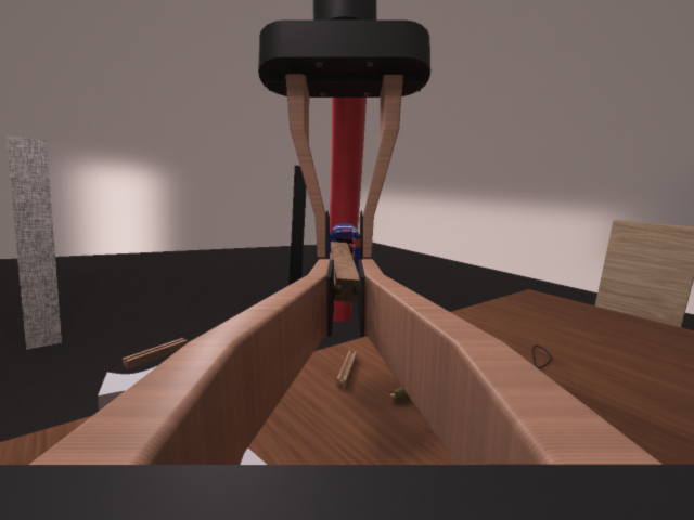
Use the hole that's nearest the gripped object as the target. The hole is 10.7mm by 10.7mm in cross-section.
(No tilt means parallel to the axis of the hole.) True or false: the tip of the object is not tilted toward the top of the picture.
False
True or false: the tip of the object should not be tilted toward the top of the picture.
True
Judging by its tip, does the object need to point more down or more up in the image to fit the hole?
down
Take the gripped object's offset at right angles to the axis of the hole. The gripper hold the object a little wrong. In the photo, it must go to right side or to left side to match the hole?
Right side
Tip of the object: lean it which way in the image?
Right
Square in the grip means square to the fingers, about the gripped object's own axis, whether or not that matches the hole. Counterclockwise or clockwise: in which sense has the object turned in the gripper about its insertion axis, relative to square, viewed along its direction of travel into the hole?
Clockwise
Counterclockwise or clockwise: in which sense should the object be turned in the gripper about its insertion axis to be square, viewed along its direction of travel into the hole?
Counterclockwise
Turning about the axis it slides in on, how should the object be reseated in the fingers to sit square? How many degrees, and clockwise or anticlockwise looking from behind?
6.3 degrees anticlockwise
